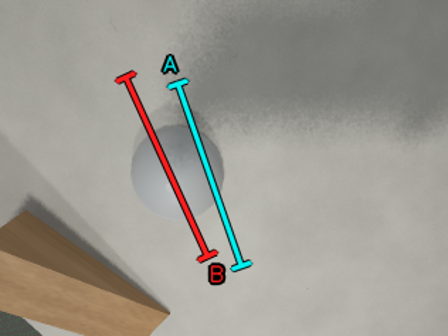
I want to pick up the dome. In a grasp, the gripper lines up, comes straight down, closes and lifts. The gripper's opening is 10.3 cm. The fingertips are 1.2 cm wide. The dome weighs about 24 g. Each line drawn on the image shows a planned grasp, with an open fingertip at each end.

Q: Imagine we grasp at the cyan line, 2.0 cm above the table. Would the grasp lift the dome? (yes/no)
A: no
